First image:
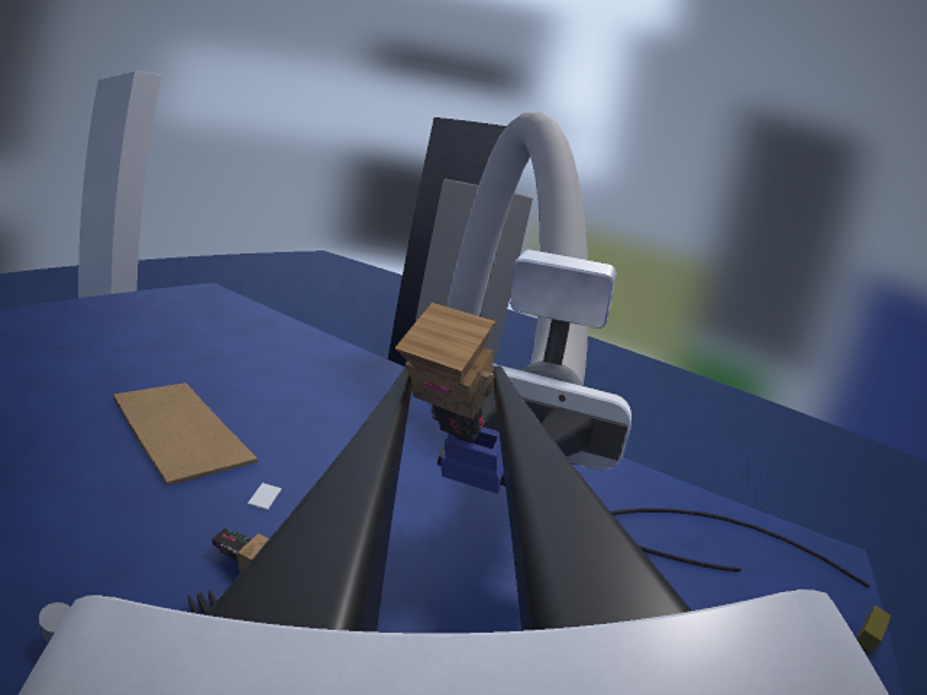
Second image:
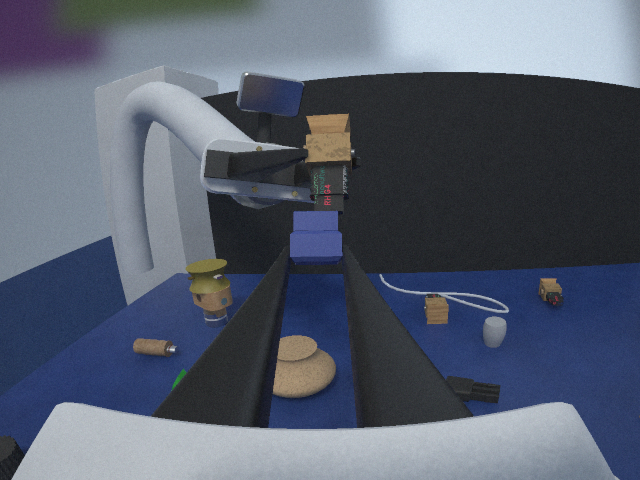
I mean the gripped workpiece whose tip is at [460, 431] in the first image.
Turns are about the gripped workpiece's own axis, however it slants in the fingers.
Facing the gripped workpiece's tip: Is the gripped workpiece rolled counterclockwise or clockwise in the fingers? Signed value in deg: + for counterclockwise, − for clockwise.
29
